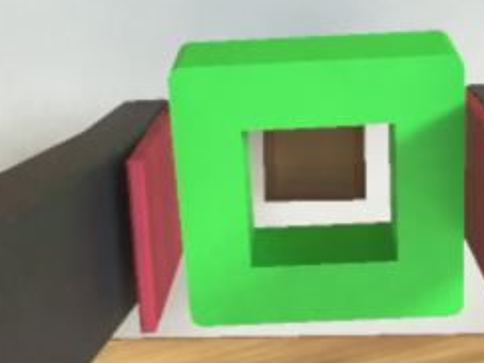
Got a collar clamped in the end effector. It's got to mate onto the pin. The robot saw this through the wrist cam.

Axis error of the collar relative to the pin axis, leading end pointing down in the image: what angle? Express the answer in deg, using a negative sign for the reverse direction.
-11
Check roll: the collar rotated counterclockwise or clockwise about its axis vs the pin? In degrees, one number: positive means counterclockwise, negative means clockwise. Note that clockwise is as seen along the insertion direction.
2
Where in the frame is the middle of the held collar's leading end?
(319, 161)
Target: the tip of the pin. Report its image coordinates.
(314, 154)
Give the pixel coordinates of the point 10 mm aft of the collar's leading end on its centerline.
(320, 190)
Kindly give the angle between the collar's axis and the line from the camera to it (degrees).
23
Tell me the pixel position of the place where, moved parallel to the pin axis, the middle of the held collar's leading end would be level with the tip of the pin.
(318, 151)
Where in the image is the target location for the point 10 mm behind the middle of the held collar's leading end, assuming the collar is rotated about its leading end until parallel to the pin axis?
(320, 177)
